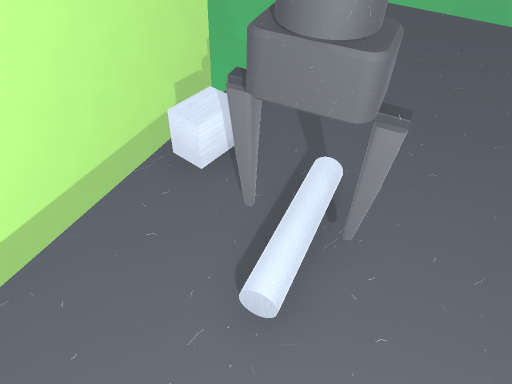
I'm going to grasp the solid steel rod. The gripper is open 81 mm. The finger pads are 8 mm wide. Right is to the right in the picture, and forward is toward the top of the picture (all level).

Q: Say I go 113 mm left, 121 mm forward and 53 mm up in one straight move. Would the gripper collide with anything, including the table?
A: No
